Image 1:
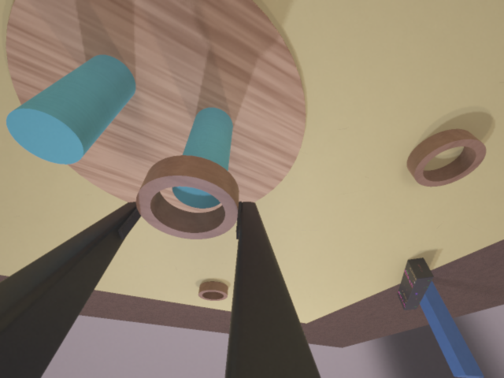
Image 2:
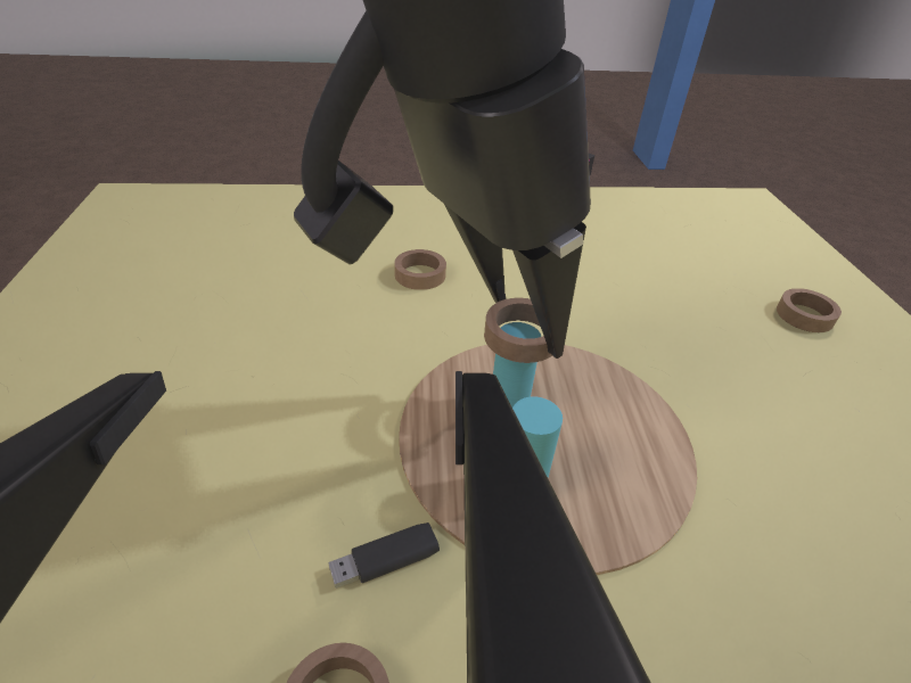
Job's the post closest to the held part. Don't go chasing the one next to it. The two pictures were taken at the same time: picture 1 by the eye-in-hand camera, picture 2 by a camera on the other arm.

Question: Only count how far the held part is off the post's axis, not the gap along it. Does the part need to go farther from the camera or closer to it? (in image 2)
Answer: Farther from the camera, by 2 mm.
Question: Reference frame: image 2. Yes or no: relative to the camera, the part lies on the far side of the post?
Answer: No
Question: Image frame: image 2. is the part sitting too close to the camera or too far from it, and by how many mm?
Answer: too close to the camera, 2 mm
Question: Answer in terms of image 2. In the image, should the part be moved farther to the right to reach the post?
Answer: No
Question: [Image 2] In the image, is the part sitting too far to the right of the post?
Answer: Yes
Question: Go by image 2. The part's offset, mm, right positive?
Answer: 1 mm
